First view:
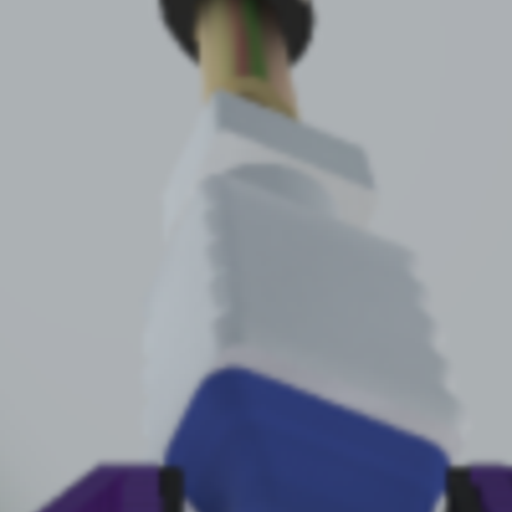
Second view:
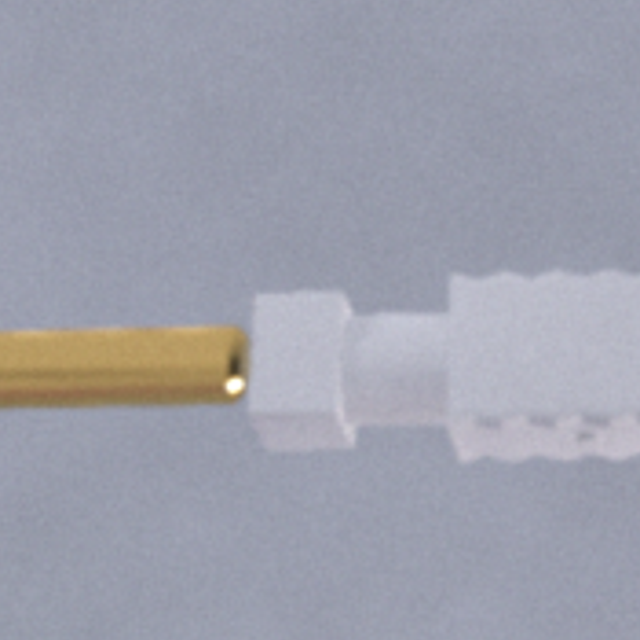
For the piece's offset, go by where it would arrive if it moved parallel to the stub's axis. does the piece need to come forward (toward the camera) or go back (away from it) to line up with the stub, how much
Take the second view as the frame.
back, 3.5 mm

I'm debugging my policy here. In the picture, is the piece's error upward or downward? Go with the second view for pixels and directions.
Downward
